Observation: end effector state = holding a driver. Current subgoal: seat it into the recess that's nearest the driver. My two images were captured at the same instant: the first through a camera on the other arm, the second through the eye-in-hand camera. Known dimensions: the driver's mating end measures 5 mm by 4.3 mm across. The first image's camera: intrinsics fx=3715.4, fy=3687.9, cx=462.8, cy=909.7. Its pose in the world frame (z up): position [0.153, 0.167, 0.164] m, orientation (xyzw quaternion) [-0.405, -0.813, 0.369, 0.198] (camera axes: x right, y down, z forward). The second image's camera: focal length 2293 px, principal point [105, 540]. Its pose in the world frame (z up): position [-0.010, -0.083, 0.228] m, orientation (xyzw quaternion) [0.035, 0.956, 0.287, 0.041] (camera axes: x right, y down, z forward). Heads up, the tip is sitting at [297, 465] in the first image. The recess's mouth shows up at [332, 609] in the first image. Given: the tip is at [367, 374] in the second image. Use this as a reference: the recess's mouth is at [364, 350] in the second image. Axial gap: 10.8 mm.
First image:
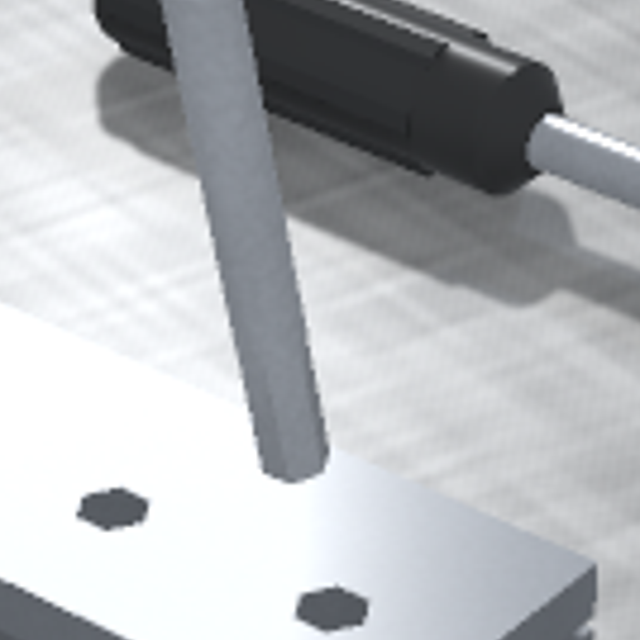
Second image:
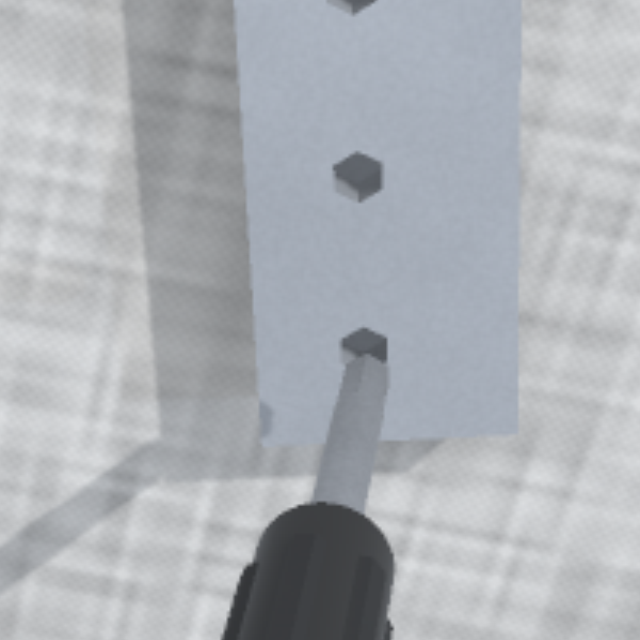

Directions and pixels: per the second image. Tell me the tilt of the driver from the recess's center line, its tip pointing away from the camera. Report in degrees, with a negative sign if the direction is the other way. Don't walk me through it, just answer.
6
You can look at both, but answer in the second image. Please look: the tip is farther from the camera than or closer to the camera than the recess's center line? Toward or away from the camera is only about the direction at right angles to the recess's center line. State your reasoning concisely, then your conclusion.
The second image: tip at [367, 374], recess at [364, 350]
The first image: tip at [297, 465], recess at [332, 609]
Let g be the gap along the axis, d the offset away from the second image's camera, and s the offset to the right in the second image
s ≈ 0.2 mm
In the second image it looks 2.5 mm out along the axis: 0.48 g + 0.88 d = 2.5
In the first image it looks 9.9 mm out along the axis: 0.81 g - 0.34 d + 0.48 s = 9.9
Solving: g = 10.8 mm, d = -3.1 mm
So: closer
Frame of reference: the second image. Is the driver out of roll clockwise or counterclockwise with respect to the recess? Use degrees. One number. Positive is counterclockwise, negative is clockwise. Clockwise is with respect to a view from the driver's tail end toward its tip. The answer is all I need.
-2
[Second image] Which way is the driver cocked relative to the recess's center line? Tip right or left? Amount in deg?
right, 7°
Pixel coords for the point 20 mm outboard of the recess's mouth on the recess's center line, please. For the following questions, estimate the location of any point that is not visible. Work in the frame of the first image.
[332, 366]
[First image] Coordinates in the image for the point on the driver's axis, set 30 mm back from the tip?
[219, 84]
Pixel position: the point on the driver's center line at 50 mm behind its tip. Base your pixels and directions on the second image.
[312, 616]
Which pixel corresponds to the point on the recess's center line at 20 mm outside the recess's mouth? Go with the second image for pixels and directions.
[371, 448]
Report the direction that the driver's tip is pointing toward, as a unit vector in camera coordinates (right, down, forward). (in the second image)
[0.19, -0.46, 0.87]
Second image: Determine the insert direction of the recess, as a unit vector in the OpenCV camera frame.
[0.06, -0.55, 0.83]
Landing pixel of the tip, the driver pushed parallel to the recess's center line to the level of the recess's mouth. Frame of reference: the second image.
[363, 324]
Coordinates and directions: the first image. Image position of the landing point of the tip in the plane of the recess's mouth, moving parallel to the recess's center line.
[297, 592]
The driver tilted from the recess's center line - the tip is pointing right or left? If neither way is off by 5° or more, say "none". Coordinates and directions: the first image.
right
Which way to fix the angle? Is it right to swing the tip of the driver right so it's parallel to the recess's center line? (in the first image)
no
